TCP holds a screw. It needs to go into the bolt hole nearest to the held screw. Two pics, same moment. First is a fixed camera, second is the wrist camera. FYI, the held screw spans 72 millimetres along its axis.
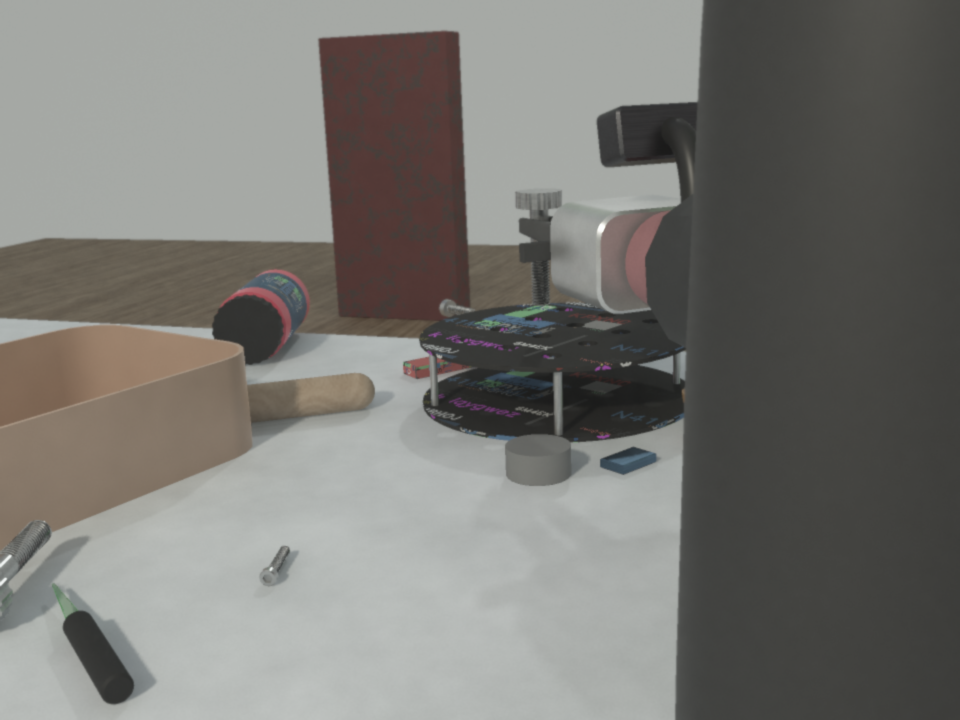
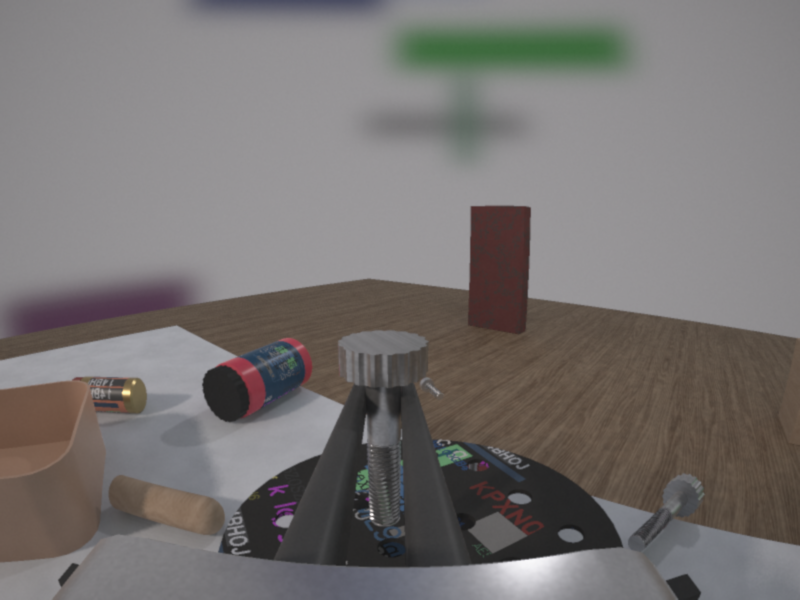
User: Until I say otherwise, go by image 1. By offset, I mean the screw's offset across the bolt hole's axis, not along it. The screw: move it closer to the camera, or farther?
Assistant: Farther

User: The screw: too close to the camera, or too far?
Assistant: Too close
